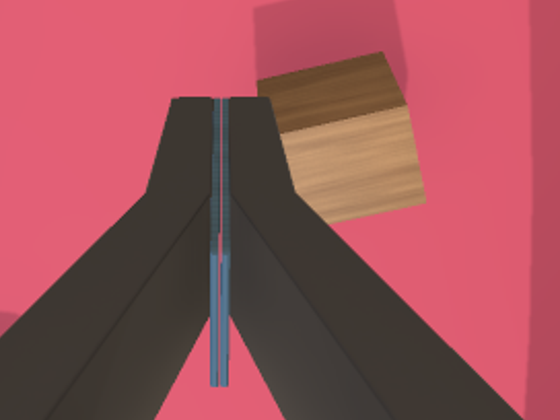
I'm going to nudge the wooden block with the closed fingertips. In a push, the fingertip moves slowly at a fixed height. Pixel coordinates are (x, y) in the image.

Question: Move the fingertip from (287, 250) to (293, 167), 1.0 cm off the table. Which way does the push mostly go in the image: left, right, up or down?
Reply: up

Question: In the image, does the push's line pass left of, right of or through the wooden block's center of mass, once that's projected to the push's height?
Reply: Left of it

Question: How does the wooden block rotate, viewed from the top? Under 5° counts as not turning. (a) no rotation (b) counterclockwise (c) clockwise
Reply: c
